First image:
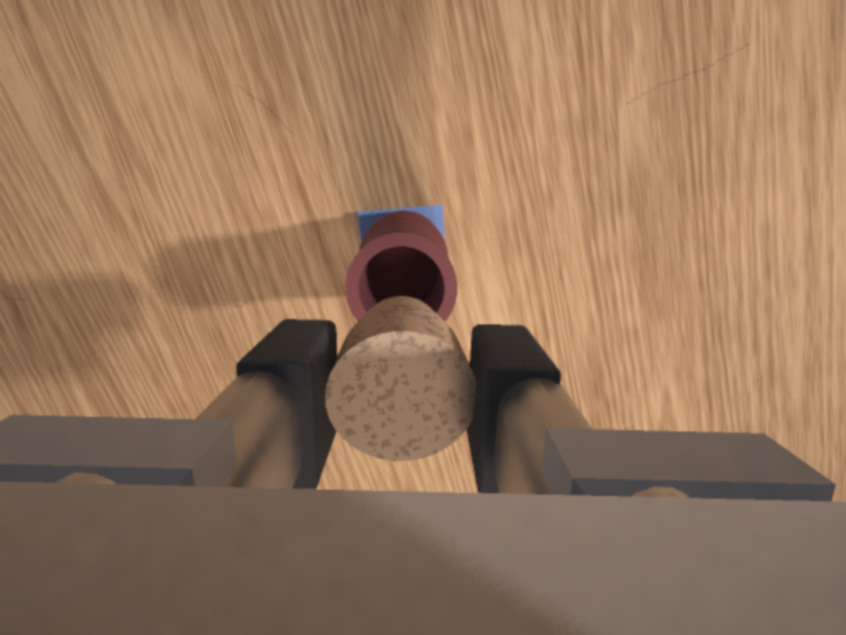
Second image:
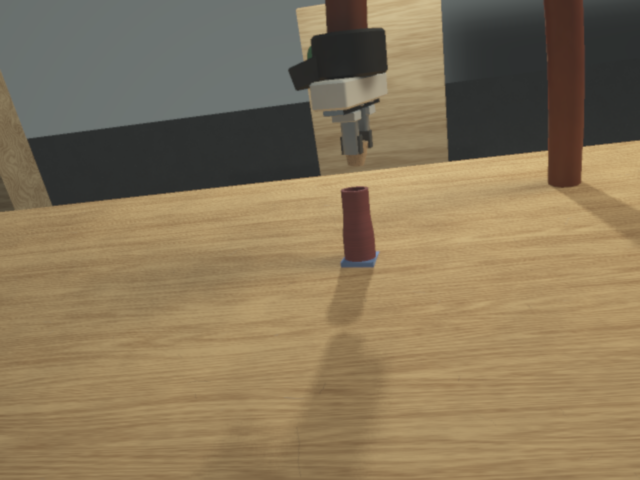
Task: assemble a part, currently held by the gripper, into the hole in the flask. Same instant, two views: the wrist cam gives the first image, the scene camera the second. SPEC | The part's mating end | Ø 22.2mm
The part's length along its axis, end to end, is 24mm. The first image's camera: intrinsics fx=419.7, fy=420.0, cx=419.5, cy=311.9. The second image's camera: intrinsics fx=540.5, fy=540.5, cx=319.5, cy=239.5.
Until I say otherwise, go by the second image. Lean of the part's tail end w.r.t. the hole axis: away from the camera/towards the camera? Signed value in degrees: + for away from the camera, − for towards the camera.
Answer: -1
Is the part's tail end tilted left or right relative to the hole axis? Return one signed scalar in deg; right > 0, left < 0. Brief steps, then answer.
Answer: Leading end at (355, 165)
10 mm back along its center line: (356, 155)
If it were straight, that would be at (355, 155)
The difference has a component of 1.0 px right
At about 0.97 px/mm, that's 1.0 / 0.97 = 1.0 mm
Its tail end leans asin(1.0 / 10) = 6° that way, so its leading end points left
Answer: 6
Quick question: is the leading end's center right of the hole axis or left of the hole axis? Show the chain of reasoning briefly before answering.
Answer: Leading end at (355, 165), hole at (354, 189)
Gap along the axis ≈ 25.4 mm
Pushed straight in, it lands at (357, 188)
Its miss has a component of 3.5 px right
Scale that way ≈ 0.95 px/mm
Offset = 3.5 / 0.95 = 3.7 mm
Answer: Right
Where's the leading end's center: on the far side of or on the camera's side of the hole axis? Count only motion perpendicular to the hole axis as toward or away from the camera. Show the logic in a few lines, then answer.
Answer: The second image: leading end at (355, 165), hole at (354, 189)
The first image: leading end at (400, 334), hole at (401, 289)
Let g be the gap along the axis, d the offset away from the second image's camera, and s the offset to the right in the second image
s ≈ 3.6 mm
In the second image it looks 24.7 mm out along the axis: 0.98 g + 0.19 d = 24.7
In the first image it looks 0.4 mm across the axis (right is positive): 0.92 d + 0.38 s = 0.4
Solving: g = 25.4 mm, d = -1.1 mm
Answer: Camera's side
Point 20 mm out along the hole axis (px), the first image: (400, 310)
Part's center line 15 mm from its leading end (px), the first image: (401, 370)
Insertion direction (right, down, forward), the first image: [-0.03, -0.27, 0.96]
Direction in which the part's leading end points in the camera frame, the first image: [-0.05, -0.37, 0.93]
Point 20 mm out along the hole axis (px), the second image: (352, 170)
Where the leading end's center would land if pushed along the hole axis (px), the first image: (402, 303)
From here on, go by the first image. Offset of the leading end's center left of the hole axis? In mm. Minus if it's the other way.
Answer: -0.1
